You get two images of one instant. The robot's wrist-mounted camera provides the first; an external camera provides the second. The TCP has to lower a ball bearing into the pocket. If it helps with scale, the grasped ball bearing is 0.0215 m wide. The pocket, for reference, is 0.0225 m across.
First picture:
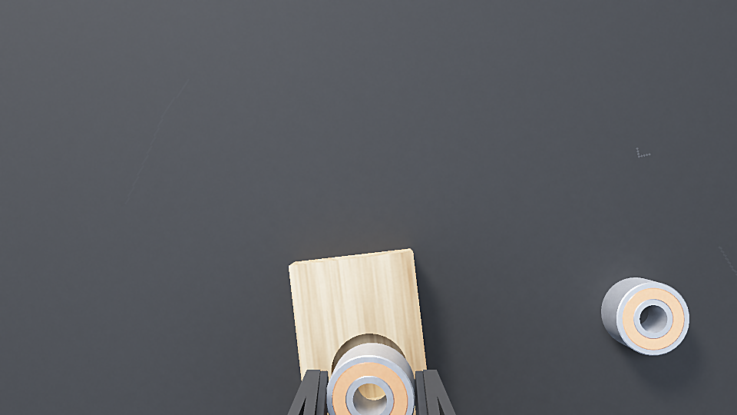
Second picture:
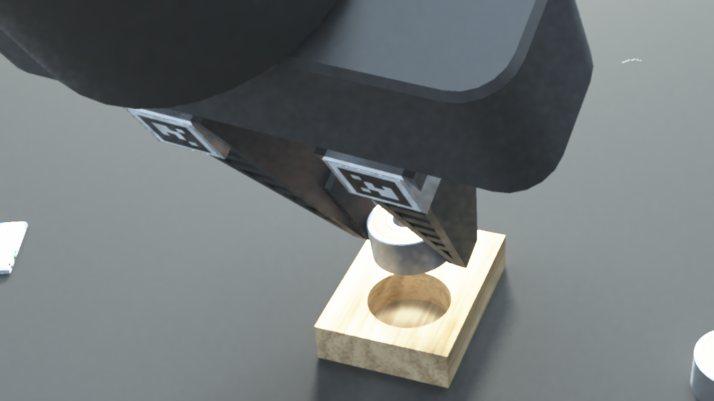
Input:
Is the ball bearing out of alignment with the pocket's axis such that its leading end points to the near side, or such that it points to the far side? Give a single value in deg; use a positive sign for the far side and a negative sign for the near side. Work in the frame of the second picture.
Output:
-1
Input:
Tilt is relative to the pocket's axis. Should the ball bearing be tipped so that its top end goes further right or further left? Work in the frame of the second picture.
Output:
right
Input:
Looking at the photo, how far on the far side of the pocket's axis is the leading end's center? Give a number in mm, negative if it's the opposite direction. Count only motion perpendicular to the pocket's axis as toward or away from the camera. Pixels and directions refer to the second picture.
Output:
1.4
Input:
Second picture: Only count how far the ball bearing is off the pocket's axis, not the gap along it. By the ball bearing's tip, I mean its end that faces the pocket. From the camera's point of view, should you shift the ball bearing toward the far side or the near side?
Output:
The near side
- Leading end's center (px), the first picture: (373, 384)
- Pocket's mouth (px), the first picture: (369, 372)
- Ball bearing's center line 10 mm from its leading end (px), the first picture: (369, 400)
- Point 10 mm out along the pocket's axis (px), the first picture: (369, 384)
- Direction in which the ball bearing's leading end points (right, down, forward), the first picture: [0.09, -0.02, 1.00]
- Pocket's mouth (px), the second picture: (409, 299)
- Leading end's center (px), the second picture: (413, 248)
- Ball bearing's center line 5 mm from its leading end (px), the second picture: (410, 233)
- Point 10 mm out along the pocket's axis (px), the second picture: (407, 270)
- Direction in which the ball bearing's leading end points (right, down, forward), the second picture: [0.16, 0.80, 0.58]
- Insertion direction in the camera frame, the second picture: [0.07, 0.80, 0.60]
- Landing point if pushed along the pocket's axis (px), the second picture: (416, 295)
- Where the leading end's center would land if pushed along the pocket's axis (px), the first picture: (373, 364)
